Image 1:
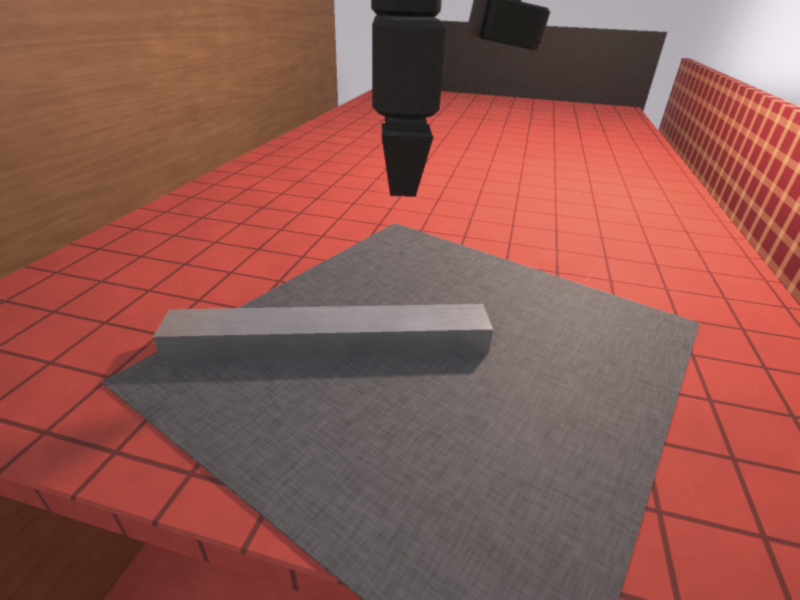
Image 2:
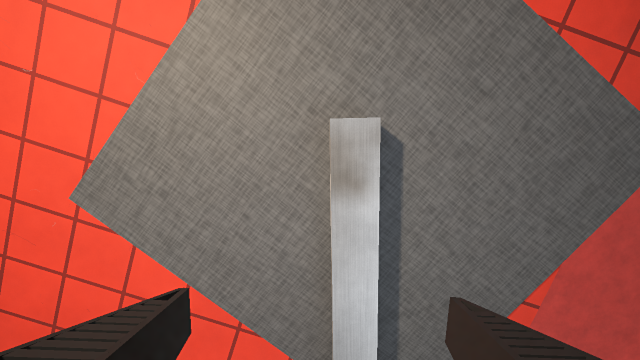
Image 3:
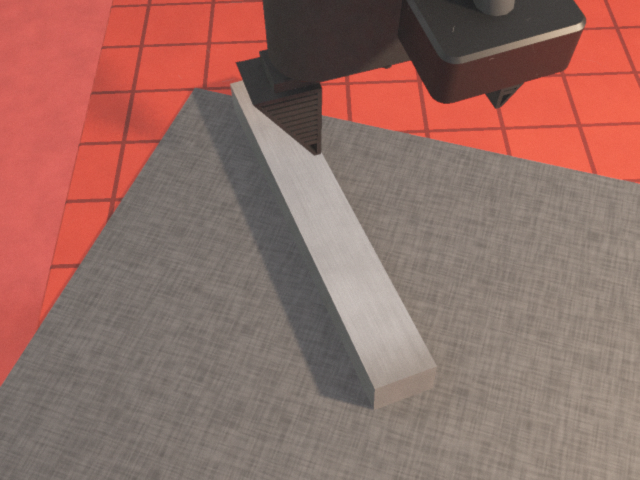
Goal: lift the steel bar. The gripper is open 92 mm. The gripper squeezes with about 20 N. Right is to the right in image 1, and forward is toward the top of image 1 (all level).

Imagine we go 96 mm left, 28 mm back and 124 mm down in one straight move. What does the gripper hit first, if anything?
Nothing
